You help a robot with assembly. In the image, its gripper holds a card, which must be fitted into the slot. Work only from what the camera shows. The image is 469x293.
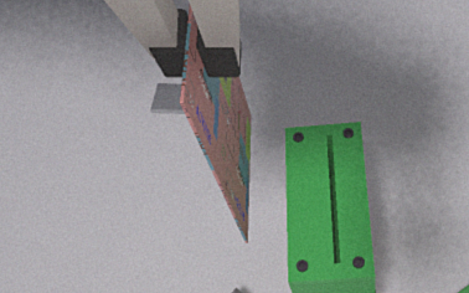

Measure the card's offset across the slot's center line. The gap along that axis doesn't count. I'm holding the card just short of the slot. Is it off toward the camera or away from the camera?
It's off away from the camera.
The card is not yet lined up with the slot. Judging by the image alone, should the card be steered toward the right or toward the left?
Toward the right
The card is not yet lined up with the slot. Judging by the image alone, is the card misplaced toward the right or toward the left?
Toward the left
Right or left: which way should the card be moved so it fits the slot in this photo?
right
